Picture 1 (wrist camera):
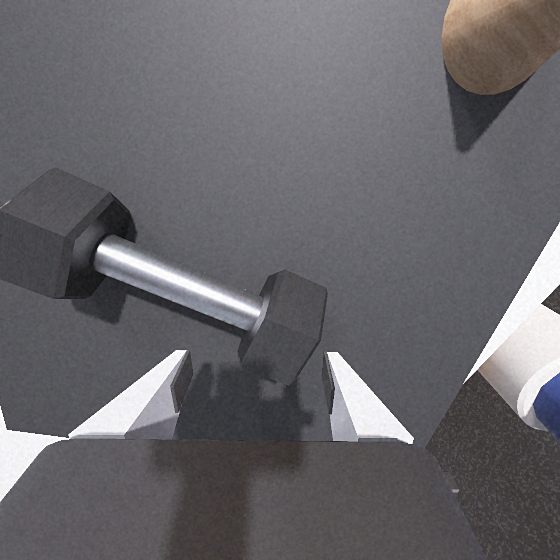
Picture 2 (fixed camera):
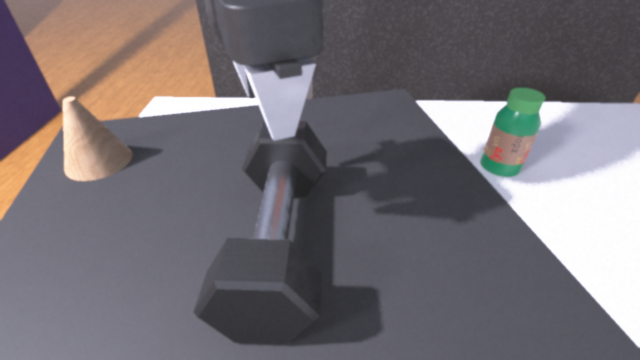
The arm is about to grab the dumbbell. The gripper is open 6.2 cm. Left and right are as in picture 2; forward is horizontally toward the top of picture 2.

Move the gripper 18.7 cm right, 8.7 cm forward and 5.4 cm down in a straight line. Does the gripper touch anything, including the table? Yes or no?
Yes
